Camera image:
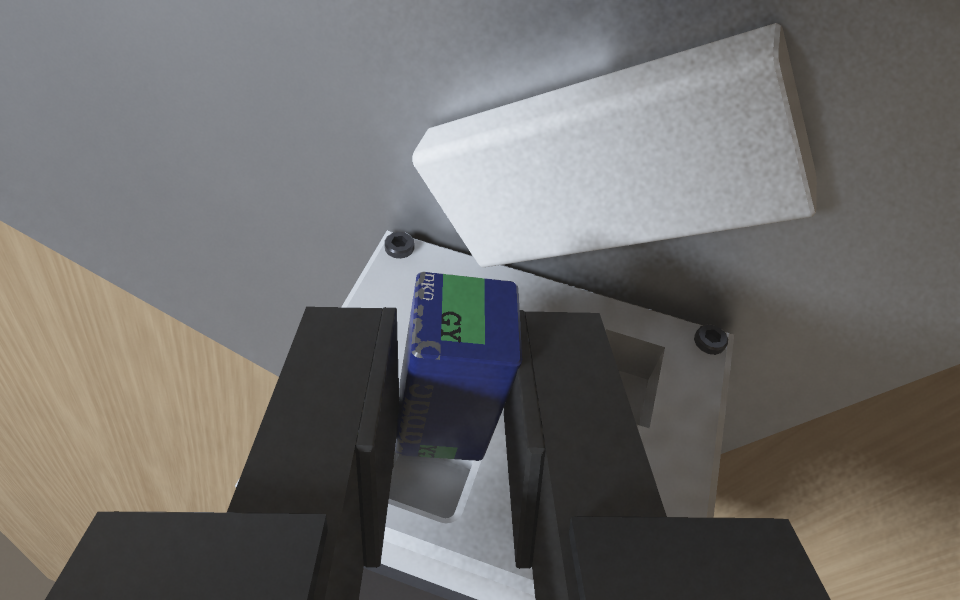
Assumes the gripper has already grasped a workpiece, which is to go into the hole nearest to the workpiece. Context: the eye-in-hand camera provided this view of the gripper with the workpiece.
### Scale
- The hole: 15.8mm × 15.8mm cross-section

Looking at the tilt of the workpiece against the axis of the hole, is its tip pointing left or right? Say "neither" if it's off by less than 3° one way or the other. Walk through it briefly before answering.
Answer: Tip at (440, 418)
20 mm back along its center line: (458, 352)
If it were straight, that would be at (445, 351)
The difference has a component of 12.8 px right
At about 6.89 px/mm, that's 12.8 / 6.89 = 1.9 mm
Its tail end leans asin(1.9 / 20) = 5° that way, so its tip points left
Answer: left

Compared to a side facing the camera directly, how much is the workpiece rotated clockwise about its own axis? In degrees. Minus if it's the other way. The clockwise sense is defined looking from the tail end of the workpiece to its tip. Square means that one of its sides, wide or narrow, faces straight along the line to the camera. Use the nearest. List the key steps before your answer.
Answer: Across its tip, its midline runs from (396, 415) to (483, 422)
Square to the camera, that would run from (398, 407) to (482, 429)
So it's rolled about 11° counterclockwise
Answer: -11

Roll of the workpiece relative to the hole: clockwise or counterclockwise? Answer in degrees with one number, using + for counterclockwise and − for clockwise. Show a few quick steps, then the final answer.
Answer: Across its tip, its midline runs from (396, 415) to (483, 422)
Matched to the hole, that would run from (400, 403) to (481, 434)
So it's rolled about 19° counterclockwise
Answer: 19

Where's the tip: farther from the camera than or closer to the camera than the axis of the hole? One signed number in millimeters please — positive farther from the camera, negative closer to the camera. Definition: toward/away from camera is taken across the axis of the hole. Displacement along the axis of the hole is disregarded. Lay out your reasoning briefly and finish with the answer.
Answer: Tip at (440, 418), hole at (426, 463)
Gap along the axis ≈ 14.9 mm
Pushed straight in, it lands at (437, 457)
Its miss has a component of 6.5 px farther from the camera
Scale that way ≈ 5.05 px/mm
Offset = 6.5 / 5.05 = 1.3 mm
Answer: 1.3

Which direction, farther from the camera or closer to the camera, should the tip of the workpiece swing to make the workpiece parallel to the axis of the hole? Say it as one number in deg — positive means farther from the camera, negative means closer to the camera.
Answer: 0

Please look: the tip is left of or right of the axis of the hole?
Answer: right

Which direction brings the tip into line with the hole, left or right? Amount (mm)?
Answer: left, 2.1 mm

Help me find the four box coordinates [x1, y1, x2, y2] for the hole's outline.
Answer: [368, 414, 480, 517]

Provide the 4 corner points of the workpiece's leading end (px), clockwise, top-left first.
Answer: (399, 377), (483, 385), (484, 462), (393, 456)

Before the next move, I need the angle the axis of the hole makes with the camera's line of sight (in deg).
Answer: 25°

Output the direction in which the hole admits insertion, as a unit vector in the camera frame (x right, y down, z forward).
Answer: [-0.08, 0.62, 0.78]

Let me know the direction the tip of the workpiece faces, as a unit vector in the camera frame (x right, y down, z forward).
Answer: [-0.17, 0.62, 0.77]

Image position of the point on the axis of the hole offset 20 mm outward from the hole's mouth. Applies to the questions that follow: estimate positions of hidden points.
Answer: (428, 409)
